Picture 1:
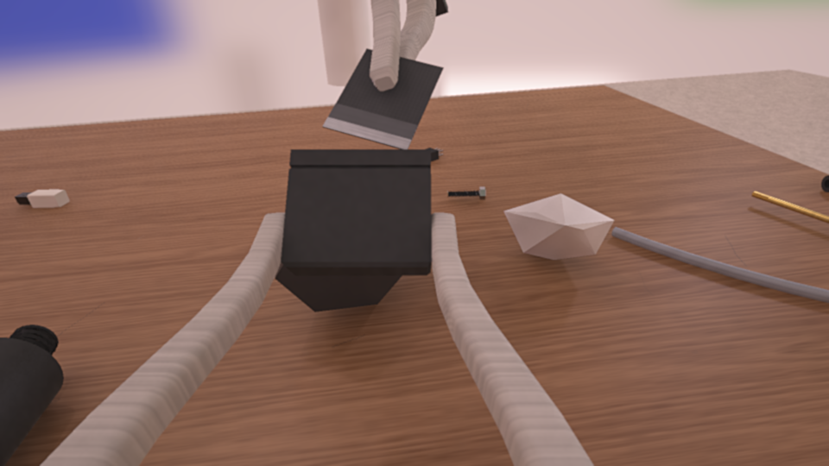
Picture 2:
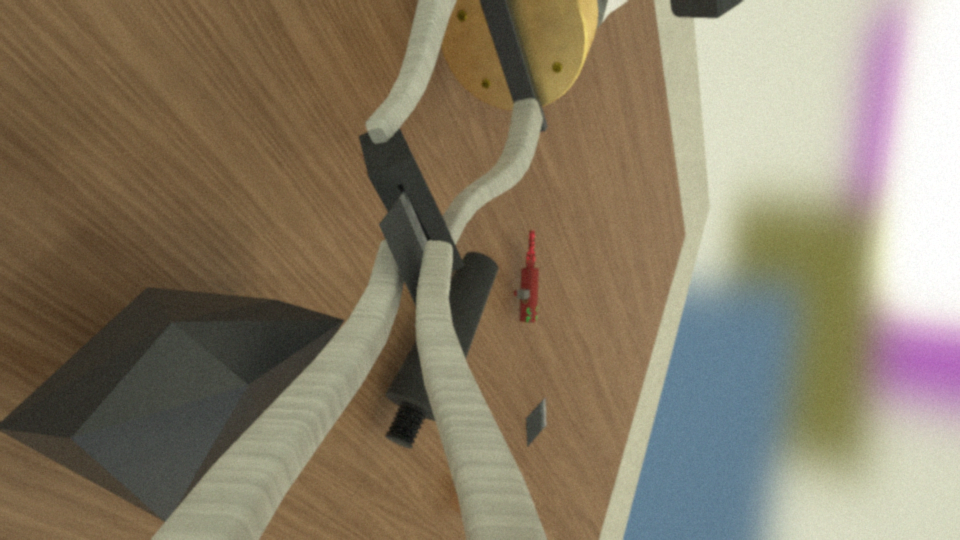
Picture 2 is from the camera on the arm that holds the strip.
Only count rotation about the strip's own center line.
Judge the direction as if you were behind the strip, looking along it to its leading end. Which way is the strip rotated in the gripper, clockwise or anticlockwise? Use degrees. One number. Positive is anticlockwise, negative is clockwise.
23
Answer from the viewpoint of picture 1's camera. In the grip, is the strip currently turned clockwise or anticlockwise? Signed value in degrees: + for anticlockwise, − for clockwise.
-23
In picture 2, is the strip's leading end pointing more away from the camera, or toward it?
away
